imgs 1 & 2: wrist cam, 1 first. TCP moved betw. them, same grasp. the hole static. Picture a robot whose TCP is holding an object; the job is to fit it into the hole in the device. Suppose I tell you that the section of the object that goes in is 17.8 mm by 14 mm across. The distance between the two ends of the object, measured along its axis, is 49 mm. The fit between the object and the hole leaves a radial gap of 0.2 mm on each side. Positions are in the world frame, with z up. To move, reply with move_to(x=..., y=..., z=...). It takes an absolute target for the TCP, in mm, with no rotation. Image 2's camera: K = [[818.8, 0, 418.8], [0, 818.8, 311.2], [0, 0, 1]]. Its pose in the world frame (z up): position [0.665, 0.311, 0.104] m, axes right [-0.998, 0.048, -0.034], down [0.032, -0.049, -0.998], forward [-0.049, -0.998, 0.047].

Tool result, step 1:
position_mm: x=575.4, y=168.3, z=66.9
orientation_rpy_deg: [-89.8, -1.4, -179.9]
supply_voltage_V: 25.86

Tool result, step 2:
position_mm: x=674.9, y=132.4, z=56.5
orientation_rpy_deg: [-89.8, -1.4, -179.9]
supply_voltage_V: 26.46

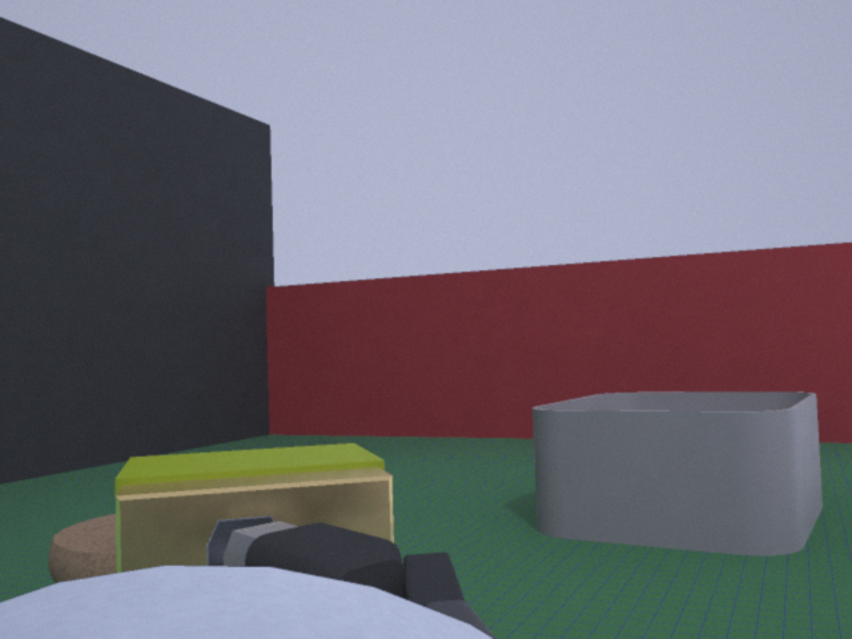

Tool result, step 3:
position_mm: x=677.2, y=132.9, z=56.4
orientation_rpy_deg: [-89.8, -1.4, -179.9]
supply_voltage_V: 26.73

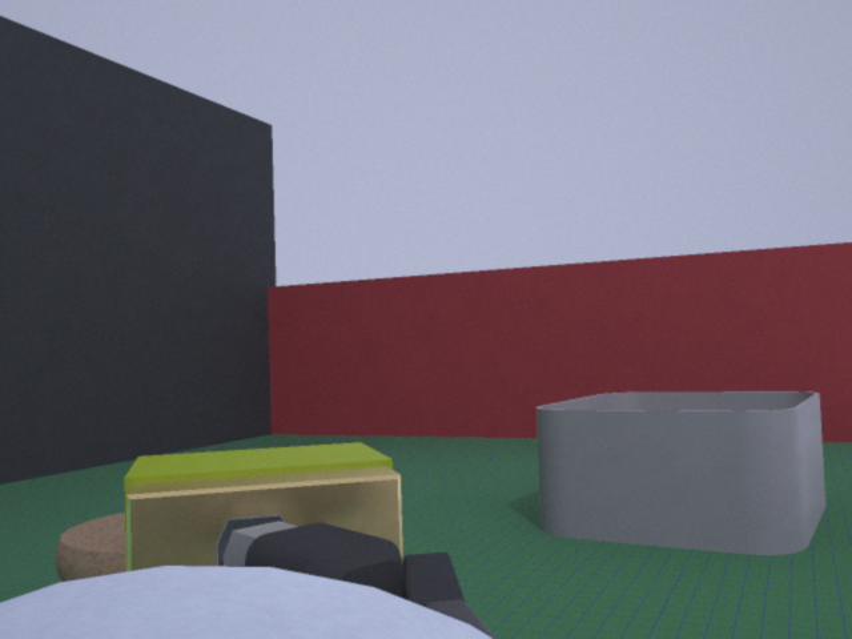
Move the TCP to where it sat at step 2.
move_to(x=674.9, y=132.4, z=56.5)
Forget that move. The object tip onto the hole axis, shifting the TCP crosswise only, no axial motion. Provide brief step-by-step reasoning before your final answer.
Now at x=677.2, y=132.9, z=56.4
Move by x=0.0, y=0.0, z=0.1
x: 677.2 + 0.0 = 677.2
y: 132.9 + 0.0 = 132.9
z: 56.4 + 0.1 = 56.5
So: move_to(x=677.2, y=132.9, z=56.5)
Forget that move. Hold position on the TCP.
move_to(x=677.2, y=132.9, z=56.4)
